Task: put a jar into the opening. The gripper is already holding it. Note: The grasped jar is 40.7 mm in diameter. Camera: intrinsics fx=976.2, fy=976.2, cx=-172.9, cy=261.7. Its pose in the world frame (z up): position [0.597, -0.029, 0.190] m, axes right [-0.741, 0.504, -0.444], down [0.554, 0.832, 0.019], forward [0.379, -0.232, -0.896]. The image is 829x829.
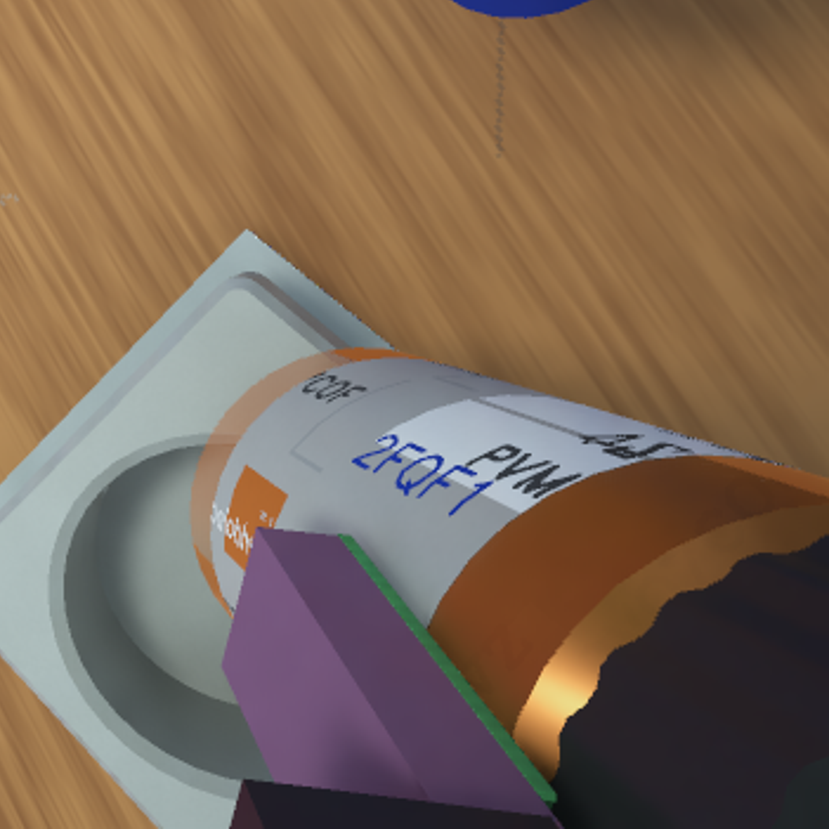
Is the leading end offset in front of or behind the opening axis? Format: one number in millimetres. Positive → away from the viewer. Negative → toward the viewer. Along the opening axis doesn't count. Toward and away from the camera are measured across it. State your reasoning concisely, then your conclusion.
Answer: Leading end at x=349, y=505, opening at x=231, y=617
Gap along the axis ≈ 16.5 mm
Pushed straight in, it lands at x=345, y=477
Its miss has a component of 159.0 px toward the viewer
Scale that way ≈ 6.84 px/mm
Offset = 159.0 / 6.84 = 23.2 mm
Answer: -23.2
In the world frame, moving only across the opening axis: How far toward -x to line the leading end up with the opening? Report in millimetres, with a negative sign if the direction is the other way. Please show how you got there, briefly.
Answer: Move to the right ≈ -13.2 mm, along [-0.79, 0.61, 0.00]
Move away from the viewer ≈ 23.2 mm, along [0.61, 0.79, 0.00]
x: -13.2 × -0.79 + 23.2 × 0.61 = 24.6 mm
Answer: -24.6
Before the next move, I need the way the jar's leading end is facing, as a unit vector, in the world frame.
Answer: [0.30, -0.27, -0.91]
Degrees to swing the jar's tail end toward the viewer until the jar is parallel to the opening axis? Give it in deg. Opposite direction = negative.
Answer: 1
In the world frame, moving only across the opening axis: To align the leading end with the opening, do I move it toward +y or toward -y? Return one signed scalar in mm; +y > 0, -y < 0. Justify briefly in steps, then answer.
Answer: Move to the right ≈ -13.2 mm, along [-0.79, 0.61, 0.00]
Move away from the viewer ≈ 23.2 mm, along [0.61, 0.79, 0.00]
y: -13.2 × 0.61 + 23.2 × 0.79 = 10.3 mm
Answer: 10.3
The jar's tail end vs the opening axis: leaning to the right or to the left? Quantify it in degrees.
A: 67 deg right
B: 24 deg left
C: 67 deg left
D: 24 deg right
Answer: D
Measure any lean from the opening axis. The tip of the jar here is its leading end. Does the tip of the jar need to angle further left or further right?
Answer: Further right
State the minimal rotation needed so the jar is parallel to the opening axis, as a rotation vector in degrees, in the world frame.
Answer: [16, 18, 0]
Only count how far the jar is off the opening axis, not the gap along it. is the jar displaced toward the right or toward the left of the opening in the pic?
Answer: toward the right
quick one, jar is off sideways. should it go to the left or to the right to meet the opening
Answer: to the left
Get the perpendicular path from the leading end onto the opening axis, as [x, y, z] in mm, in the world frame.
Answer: [24.7, 10.2, 0.0]
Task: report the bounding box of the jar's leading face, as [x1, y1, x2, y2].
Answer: [201, 361, 500, 647]
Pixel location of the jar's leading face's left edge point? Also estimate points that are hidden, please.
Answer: x=201, y=497
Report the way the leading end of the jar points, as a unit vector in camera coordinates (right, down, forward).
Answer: [0.05, -0.07, 1.00]
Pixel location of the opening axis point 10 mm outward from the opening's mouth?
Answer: x=226, y=642
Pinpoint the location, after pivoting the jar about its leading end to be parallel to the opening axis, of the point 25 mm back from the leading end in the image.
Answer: x=358, y=564
